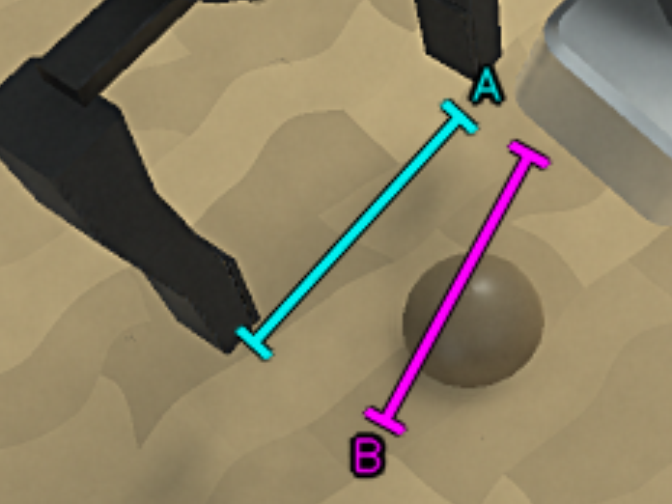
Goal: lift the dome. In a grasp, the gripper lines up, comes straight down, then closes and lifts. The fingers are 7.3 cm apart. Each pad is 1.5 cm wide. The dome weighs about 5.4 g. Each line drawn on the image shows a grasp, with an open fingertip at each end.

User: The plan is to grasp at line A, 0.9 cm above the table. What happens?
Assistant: The fingers miss it, and close on air.
